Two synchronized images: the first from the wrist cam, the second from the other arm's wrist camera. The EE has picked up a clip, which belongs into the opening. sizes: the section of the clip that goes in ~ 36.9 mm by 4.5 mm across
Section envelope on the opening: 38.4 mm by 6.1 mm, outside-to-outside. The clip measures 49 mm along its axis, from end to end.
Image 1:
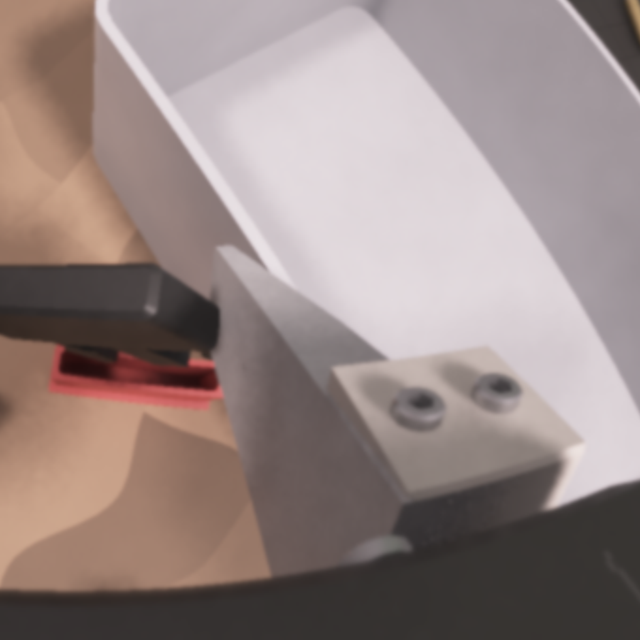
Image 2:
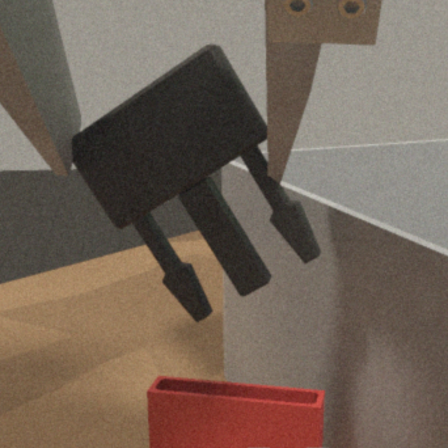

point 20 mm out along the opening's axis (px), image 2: (235, 311)
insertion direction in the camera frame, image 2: [-0.02, 0.93, 0.36]
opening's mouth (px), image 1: (140, 372)
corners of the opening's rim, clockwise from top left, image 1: (61, 349), (220, 367), (218, 392), (57, 374)
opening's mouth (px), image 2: (236, 391)
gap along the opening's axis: 25.5 mm
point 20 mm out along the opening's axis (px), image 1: (148, 364)
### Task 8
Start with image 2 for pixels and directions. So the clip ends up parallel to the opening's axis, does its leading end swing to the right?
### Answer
no
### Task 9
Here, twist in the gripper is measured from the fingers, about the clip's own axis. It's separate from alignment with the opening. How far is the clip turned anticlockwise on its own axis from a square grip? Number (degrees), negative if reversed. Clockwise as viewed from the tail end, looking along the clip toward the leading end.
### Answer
-12.0
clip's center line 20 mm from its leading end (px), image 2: (209, 211)
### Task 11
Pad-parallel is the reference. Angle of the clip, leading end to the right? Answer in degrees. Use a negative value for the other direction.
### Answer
33.2
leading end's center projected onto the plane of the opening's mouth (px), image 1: (160, 367)
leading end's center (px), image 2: (257, 288)
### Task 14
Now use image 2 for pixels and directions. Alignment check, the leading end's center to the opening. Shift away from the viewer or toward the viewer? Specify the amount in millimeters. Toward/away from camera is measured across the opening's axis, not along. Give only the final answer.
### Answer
0.7 mm toward
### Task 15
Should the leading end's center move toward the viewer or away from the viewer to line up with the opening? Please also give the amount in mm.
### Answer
0.7 mm toward
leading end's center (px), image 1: (174, 355)
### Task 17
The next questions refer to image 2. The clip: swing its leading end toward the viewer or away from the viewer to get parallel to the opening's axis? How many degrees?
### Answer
9.9° away
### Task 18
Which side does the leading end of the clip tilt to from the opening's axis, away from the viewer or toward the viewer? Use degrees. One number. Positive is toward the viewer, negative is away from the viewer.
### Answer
9.9
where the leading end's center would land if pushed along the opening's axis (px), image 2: (256, 389)
